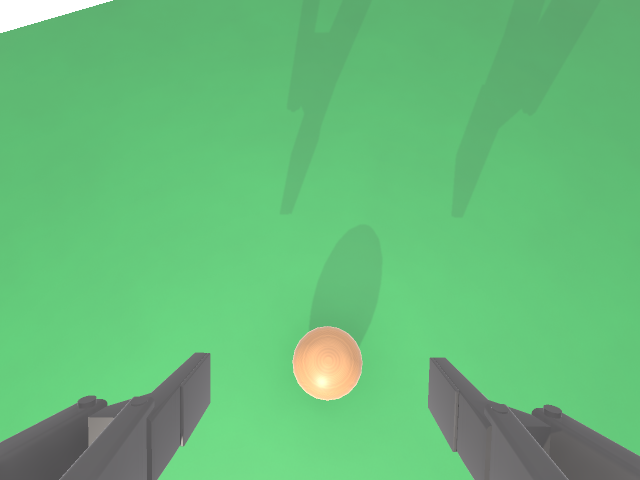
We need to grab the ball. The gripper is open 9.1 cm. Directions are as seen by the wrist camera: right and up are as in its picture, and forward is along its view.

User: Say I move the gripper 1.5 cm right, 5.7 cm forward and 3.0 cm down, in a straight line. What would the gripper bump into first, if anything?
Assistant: The table

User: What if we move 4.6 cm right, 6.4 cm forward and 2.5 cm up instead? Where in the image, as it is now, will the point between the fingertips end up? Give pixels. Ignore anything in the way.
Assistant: (396, 295)
